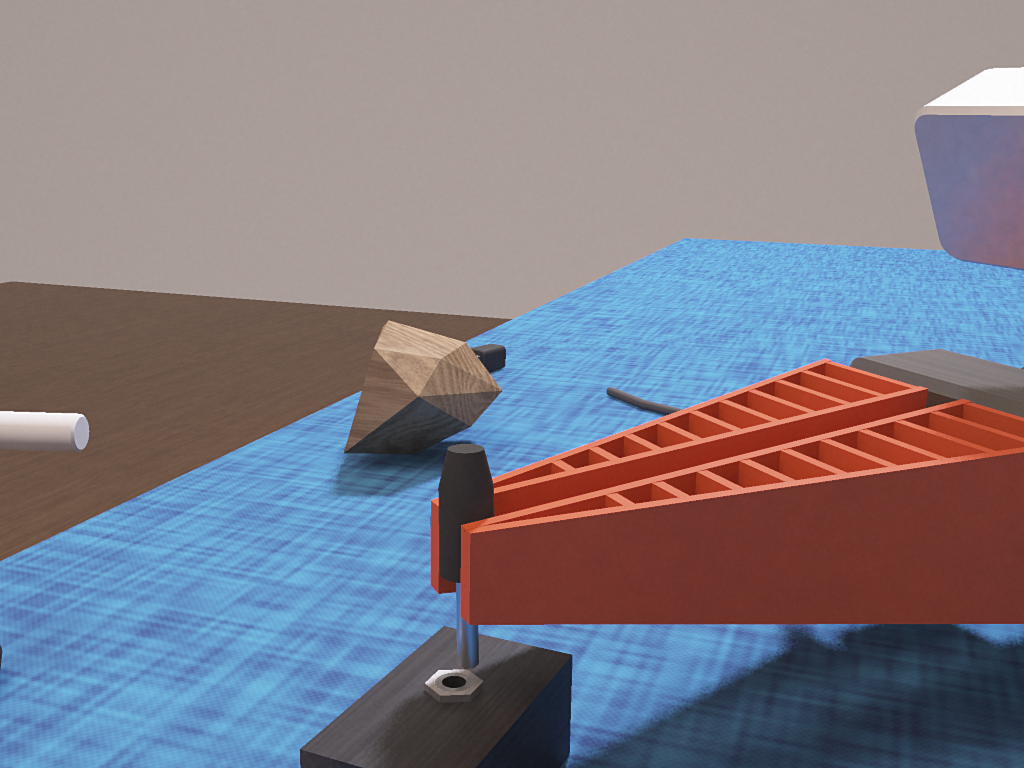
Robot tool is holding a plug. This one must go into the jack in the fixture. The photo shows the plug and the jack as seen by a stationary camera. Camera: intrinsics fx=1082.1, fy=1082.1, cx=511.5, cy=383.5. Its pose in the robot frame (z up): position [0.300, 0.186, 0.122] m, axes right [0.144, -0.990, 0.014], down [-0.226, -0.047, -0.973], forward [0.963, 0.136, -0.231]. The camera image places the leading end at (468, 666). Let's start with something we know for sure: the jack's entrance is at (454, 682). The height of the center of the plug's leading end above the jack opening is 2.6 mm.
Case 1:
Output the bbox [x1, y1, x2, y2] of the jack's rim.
[441, 676, 466, 688]
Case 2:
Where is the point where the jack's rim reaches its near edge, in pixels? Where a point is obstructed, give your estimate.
(454, 688)
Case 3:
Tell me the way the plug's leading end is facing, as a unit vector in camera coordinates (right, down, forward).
[0.00, 0.98, 0.20]
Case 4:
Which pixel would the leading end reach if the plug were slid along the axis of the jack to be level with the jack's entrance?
(467, 679)
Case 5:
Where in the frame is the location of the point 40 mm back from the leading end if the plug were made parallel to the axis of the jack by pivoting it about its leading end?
(469, 456)
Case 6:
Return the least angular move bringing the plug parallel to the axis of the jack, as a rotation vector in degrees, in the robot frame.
[1, -2, 0]
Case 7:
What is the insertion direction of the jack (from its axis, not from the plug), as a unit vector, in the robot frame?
[0.00, 0.00, -1.00]
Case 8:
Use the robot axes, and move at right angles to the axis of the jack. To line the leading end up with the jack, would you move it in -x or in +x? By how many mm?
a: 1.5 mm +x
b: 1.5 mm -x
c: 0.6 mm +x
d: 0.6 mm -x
b
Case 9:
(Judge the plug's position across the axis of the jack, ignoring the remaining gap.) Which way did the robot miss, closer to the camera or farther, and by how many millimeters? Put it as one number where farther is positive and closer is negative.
+1.1 mm
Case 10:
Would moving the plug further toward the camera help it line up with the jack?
Yes
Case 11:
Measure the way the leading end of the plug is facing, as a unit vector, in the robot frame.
[-0.03, -0.02, -1.00]
